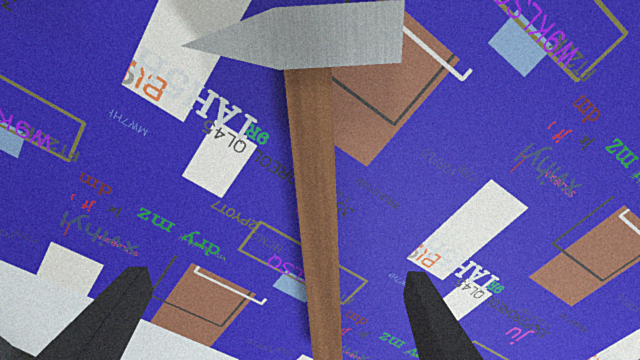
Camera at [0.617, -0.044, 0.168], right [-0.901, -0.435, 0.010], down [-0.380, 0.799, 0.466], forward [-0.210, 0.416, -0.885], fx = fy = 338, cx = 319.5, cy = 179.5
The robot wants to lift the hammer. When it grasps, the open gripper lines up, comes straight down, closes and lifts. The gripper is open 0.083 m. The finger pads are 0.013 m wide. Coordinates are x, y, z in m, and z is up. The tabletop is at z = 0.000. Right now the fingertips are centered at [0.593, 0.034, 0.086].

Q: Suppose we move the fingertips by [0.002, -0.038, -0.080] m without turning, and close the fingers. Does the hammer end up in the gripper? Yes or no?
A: Yes

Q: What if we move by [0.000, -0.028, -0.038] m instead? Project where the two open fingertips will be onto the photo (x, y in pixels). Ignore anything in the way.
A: [209, 158] and [421, 164]

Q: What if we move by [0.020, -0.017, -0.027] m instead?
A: [137, 174] and [366, 180]

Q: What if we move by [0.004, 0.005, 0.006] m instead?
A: [125, 300] and [391, 304]
